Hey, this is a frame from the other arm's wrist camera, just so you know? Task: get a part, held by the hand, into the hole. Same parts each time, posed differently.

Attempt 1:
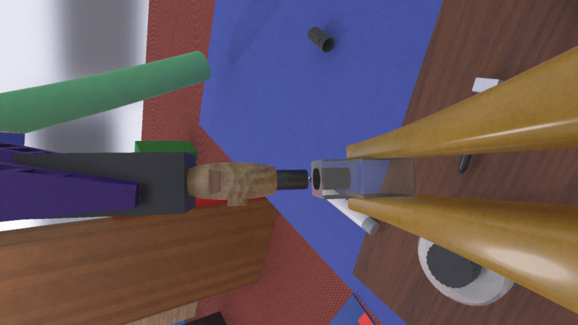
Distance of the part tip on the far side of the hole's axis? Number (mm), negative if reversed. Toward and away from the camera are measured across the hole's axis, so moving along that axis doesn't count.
0.0
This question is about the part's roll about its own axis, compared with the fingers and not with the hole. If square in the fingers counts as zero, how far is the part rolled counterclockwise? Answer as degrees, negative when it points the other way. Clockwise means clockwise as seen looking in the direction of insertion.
6
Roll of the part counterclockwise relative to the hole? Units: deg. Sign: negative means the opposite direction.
0
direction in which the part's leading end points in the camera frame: [0.99, -0.01, 0.14]

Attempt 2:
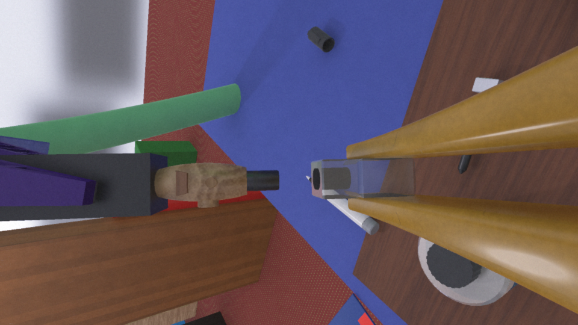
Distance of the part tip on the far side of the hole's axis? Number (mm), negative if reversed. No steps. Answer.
0.0
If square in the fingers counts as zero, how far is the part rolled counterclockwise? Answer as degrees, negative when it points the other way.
0
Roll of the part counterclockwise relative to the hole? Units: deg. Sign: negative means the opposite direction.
0
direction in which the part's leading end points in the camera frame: [0.99, -0.02, 0.13]

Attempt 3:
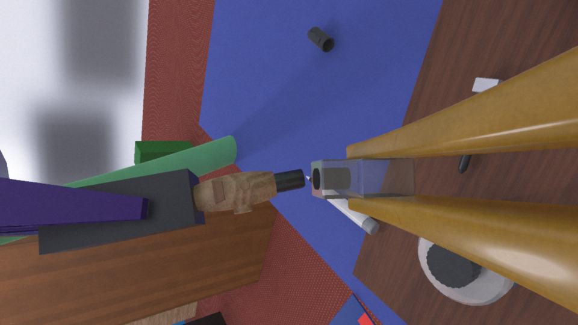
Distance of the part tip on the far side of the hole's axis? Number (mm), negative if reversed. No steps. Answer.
5.8
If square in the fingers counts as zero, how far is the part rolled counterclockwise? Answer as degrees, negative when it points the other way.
0
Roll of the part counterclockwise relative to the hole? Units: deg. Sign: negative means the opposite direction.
10
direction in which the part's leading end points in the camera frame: [0.97, -0.18, 0.14]

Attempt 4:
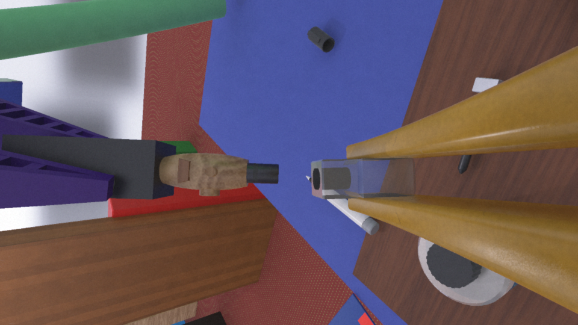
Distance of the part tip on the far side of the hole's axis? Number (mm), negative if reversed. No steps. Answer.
1.0
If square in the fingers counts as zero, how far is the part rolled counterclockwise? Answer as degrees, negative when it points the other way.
17
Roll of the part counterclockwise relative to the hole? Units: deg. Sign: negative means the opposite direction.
0
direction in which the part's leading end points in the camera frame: [1.00, 0.04, 0.04]

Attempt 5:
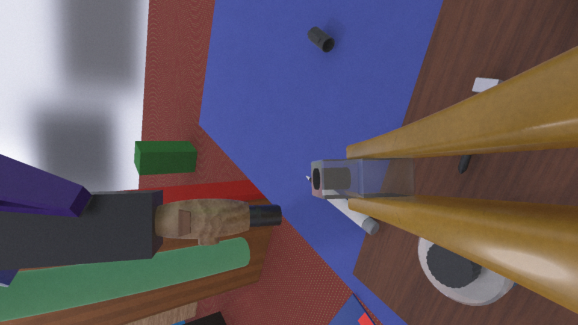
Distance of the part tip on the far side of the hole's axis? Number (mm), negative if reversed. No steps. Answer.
1.4
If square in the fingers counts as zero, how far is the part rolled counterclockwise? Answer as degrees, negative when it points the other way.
-31
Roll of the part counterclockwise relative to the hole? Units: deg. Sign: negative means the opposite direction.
0
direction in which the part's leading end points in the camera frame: [0.97, -0.01, 0.24]
